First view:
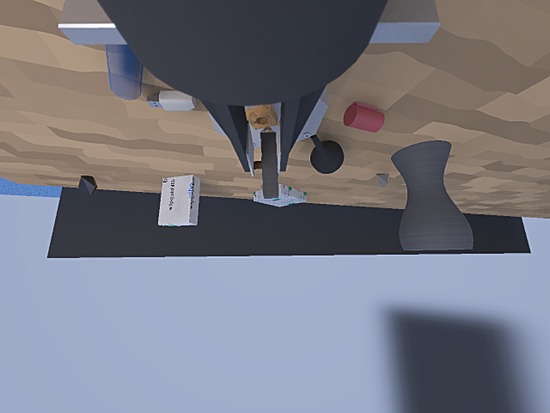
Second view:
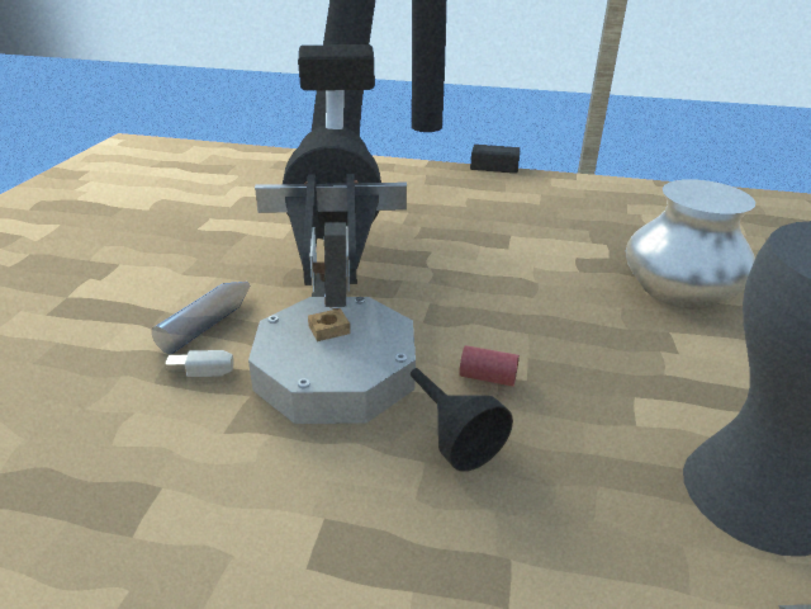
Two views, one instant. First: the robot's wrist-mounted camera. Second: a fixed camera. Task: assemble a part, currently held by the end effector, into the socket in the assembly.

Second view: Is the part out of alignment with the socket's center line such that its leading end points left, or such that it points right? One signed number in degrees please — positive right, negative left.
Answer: -2
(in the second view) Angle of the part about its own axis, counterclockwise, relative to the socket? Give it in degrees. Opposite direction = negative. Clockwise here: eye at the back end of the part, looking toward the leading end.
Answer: -19
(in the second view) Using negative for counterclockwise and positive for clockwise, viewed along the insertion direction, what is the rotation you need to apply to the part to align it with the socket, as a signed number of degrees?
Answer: -19°
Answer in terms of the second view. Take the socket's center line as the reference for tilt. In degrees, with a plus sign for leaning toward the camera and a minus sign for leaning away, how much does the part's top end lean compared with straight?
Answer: +7°
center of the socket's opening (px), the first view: (262, 121)
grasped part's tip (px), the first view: (268, 127)
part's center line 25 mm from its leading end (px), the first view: (269, 158)
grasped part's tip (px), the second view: (335, 308)
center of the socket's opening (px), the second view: (328, 319)
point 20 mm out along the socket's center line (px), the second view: (326, 291)
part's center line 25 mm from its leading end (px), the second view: (335, 274)
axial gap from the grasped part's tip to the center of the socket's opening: 6.8 mm
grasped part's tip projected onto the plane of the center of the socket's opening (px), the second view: (336, 317)
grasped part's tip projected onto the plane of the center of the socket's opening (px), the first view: (268, 120)
